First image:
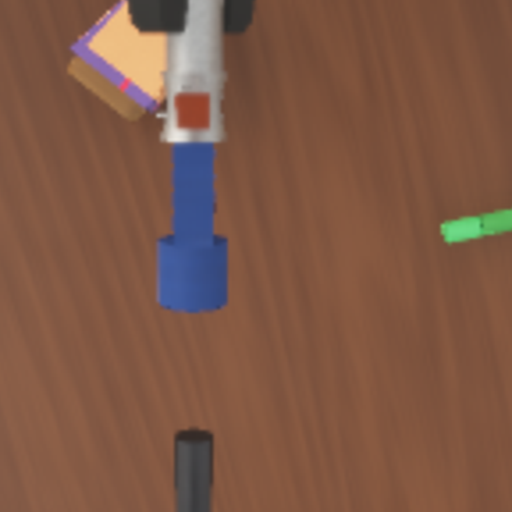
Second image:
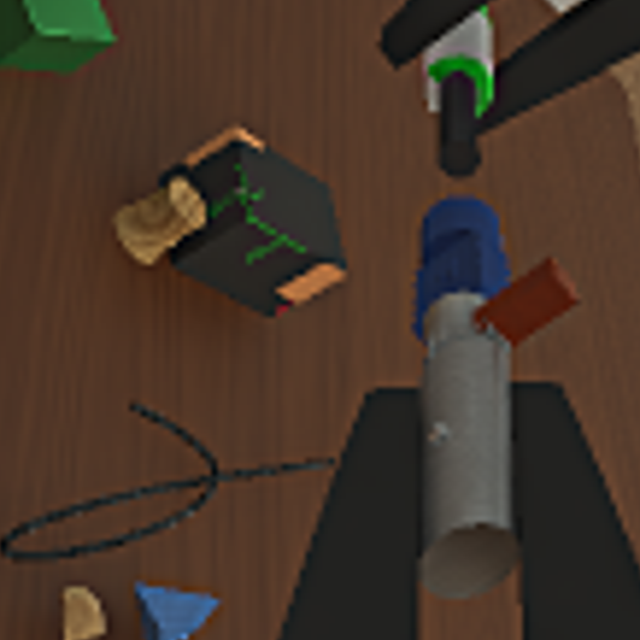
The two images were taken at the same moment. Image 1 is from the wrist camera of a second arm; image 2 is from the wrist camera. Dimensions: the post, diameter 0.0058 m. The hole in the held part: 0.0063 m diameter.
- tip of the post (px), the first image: (193, 435)
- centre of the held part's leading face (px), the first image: (193, 304)
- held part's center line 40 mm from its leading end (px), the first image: (194, 28)
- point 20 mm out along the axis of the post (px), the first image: (194, 308)
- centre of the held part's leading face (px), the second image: (460, 230)
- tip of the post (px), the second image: (459, 159)
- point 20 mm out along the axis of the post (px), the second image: (460, 226)
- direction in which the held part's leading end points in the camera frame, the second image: [-0.04, -0.54, 0.84]
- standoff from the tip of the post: 20.7 mm
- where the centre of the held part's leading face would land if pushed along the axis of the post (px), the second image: (458, 160)
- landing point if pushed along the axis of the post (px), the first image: (193, 435)
